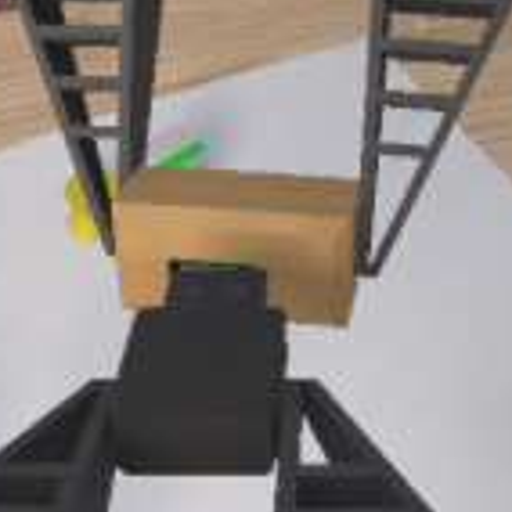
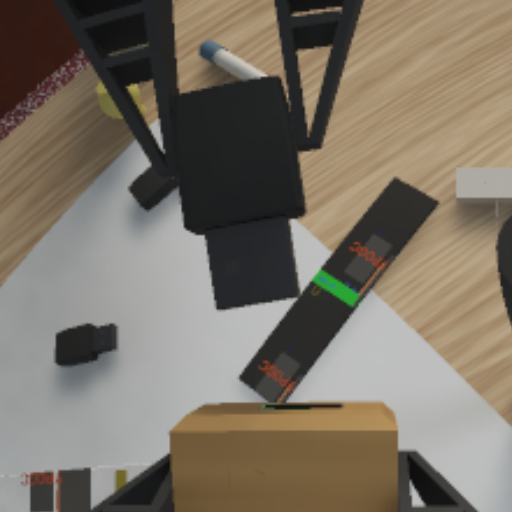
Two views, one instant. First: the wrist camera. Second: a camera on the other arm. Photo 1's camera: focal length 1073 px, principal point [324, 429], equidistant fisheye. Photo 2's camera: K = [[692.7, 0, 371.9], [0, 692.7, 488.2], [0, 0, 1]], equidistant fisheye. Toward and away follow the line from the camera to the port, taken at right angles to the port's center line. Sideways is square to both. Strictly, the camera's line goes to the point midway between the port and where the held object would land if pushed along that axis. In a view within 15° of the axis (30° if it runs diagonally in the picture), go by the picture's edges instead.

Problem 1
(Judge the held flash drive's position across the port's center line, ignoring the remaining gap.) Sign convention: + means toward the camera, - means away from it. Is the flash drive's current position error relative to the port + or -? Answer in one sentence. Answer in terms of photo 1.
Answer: The error is +.
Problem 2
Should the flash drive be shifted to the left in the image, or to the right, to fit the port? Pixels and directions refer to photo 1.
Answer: It should be shifted to the left.
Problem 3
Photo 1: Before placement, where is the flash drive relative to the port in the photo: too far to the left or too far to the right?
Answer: It's too far to the right.
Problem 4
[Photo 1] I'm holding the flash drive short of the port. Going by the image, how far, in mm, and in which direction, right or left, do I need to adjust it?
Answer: 1.4 mm, left
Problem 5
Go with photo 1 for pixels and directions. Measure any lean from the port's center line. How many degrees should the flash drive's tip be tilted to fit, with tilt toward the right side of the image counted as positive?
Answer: 7°
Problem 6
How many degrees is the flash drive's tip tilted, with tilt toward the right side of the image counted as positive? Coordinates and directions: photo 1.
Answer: -7°
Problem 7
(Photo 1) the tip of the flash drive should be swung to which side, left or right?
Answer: right
